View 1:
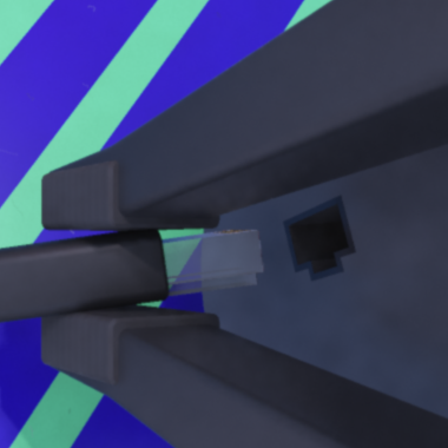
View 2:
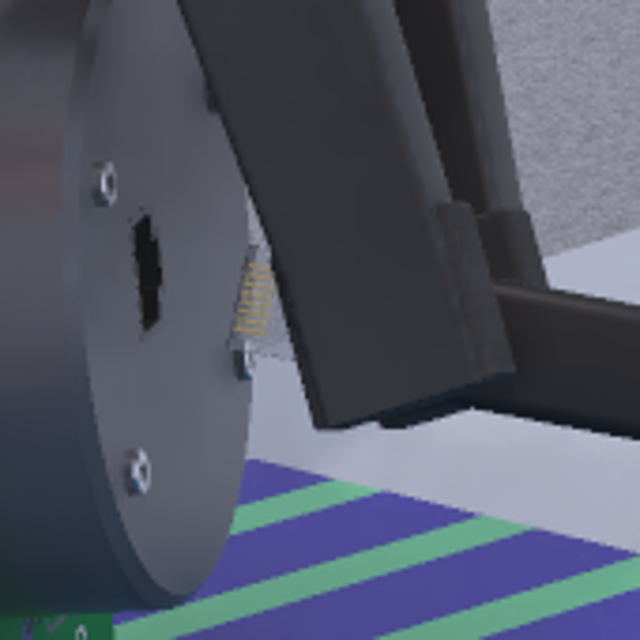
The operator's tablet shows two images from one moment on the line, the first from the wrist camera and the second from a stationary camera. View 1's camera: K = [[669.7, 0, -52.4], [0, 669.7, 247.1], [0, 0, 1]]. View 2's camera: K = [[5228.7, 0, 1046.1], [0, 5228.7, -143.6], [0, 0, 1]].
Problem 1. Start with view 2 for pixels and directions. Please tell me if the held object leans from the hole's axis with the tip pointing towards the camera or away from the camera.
towards
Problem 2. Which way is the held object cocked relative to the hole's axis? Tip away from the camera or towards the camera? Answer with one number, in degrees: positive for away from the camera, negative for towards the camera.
-4
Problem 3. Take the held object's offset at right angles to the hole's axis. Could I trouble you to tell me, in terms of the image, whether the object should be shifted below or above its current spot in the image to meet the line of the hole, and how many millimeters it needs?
Above, 3 mm
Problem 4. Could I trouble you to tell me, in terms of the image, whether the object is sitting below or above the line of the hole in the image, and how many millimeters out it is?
Below, 3 mm
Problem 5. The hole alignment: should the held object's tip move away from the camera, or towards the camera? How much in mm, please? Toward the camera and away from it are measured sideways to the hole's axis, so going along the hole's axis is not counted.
towards, 1 mm
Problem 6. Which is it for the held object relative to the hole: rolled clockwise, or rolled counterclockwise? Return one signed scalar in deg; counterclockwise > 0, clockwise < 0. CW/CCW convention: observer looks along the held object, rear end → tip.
-15
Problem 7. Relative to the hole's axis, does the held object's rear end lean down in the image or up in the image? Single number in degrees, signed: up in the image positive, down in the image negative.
-14
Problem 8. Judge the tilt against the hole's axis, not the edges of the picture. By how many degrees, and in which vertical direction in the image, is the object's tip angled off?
14° up
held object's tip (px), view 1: (248, 249)
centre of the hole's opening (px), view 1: (317, 235)
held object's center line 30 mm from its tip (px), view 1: (64, 274)
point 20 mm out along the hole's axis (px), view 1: (203, 244)
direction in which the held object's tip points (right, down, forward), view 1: [0.99, -0.14, -0.08]
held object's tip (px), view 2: (242, 296)
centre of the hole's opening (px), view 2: (146, 272)
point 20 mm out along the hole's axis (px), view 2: (324, 261)
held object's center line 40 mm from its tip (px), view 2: (598, 364)
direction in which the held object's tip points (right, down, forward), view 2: [-0.98, -0.18, 0.05]
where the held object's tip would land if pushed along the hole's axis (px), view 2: (151, 301)
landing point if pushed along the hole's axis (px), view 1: (304, 245)
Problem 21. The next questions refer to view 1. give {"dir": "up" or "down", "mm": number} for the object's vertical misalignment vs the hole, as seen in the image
{"dir": "down", "mm": 1}
